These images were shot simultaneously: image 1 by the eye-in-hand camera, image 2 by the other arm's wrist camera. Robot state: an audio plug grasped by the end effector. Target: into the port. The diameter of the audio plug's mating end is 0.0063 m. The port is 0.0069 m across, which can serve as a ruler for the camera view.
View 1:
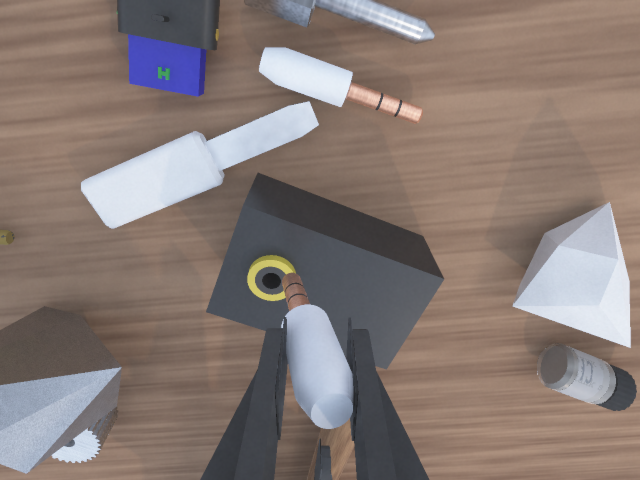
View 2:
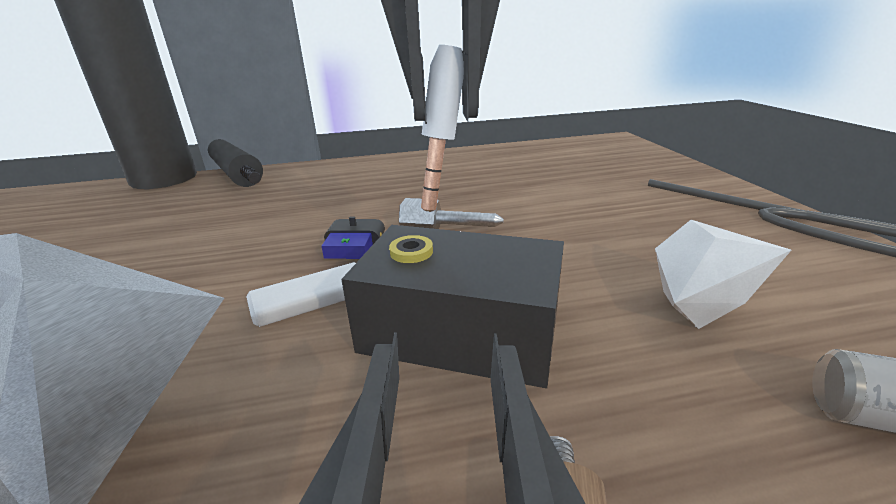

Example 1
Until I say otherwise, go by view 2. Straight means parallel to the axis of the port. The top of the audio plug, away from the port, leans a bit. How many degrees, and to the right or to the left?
11° to the right
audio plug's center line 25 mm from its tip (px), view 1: [302, 317]
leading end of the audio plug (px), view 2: [428, 210]
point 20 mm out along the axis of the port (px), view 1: [264, 314]
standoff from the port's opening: 11.6 mm
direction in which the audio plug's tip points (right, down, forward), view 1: [-0.19, -0.32, 0.93]
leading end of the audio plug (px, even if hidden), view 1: [291, 280]
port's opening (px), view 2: [411, 245]
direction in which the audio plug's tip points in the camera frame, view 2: [-0.15, 0.93, 0.34]
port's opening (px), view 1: [271, 280]

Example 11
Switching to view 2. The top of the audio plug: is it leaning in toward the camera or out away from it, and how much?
Out away from the camera, 8 degrees
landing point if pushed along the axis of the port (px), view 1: [293, 262]
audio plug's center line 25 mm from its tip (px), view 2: [436, 149]

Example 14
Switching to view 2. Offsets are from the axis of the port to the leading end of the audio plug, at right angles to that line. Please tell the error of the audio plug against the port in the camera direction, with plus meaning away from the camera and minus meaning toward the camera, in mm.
+7.7 mm

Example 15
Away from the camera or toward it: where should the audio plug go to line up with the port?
Toward it
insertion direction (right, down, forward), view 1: [0.00, -0.45, 0.89]
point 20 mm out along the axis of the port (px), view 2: [407, 199]
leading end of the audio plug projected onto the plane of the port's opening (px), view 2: [429, 235]

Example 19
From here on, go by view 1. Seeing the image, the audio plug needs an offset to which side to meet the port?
The left

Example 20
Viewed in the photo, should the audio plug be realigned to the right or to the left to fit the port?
Left
